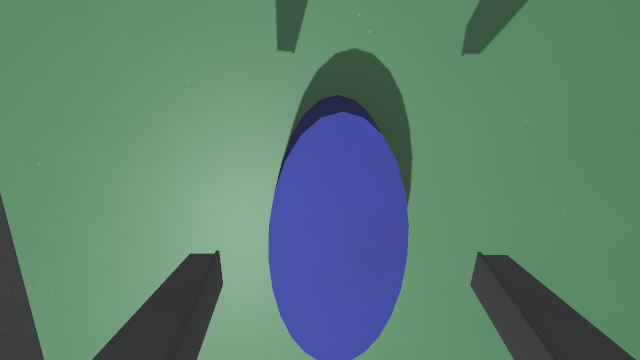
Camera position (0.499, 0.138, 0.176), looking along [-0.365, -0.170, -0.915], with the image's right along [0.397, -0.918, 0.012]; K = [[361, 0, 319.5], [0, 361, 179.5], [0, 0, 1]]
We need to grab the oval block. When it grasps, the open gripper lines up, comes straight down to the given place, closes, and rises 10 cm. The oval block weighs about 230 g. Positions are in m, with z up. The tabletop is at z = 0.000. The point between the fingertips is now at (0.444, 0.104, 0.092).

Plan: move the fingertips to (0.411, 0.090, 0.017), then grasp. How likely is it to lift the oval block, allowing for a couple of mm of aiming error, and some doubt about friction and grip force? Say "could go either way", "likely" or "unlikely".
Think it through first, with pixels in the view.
Open fingertips: (264, 232) and (404, 233)
Their height above the table: 0.017 m
Way in: clear.
The fingers overlap it by 0.018 m from their tips.
Width at the pads: 0.065 m
Once gripped, the pads press on it head-on.
Weight: about 230 g
Center of mass: (335, 238), 0.004 m horizontally from the middle of where it's gripped
The pads can hold that.
Answer: likely
